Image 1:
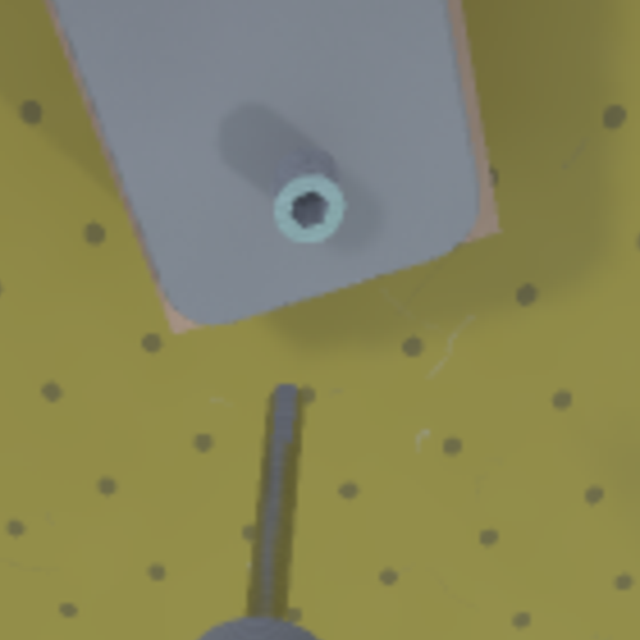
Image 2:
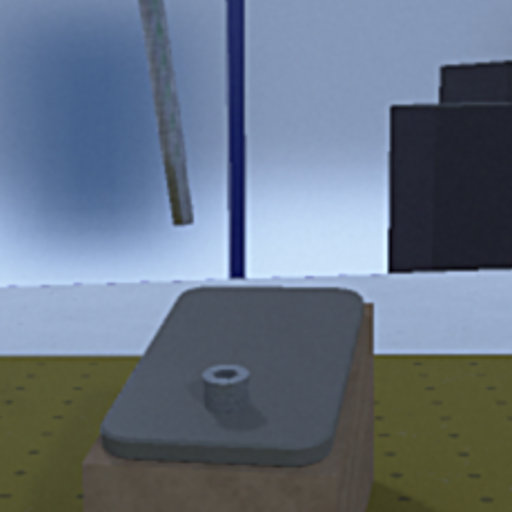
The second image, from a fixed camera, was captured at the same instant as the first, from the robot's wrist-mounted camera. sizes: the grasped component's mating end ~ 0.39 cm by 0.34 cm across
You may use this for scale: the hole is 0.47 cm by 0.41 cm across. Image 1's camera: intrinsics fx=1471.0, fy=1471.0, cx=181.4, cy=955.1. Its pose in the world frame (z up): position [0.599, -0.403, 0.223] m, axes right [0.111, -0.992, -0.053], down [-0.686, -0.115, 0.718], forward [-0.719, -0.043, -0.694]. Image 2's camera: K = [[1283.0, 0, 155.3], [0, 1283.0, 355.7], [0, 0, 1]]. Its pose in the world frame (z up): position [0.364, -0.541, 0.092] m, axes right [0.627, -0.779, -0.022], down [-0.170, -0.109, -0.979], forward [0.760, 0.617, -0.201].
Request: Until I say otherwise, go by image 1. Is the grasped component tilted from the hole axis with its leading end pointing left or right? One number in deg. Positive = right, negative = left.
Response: +6.0
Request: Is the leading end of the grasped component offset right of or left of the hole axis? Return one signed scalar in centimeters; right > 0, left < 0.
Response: -0.4
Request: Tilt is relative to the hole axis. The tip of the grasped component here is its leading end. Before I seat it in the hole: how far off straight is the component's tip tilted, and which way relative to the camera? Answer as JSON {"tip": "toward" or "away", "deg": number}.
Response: {"tip": "away", "deg": 2.3}
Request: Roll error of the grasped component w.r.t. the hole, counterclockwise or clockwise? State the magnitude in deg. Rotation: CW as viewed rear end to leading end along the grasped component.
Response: Can't tell exactly from this view: somewhere between 23.0 degrees clockwise and 10.0 degrees counterclockwise. I'd look again from closer, or from another side.
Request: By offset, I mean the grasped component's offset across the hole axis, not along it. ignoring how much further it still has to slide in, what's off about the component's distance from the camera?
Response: it's too far
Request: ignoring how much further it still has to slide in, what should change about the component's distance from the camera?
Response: make it closer
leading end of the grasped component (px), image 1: [286, 397]
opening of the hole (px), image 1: [309, 209]
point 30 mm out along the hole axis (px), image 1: [326, 373]
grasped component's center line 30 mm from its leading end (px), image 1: [268, 590]
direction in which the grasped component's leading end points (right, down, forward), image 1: [0.10, -0.82, 0.56]
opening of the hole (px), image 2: [225, 374]
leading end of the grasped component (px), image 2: [183, 223]
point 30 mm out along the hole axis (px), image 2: [216, 205]
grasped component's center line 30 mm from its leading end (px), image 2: [156, 35]
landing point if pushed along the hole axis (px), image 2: [193, 380]
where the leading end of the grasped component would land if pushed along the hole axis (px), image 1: [274, 246]
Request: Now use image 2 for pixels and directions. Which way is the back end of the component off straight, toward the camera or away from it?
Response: Away from the camera, by 4.4°.
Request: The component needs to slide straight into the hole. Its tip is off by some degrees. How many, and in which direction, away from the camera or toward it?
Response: 4.4 degrees, toward the camera.
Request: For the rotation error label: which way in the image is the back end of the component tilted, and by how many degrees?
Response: Left, 4.7°
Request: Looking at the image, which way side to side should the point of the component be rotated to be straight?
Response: Left
